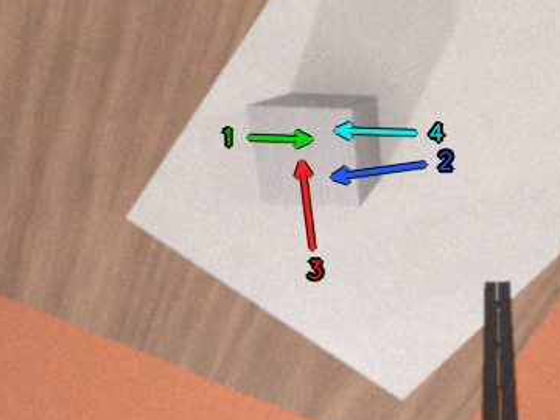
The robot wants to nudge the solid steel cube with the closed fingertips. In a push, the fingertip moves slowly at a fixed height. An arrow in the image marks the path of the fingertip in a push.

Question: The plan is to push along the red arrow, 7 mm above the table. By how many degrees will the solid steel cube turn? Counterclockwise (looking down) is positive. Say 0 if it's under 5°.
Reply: -18
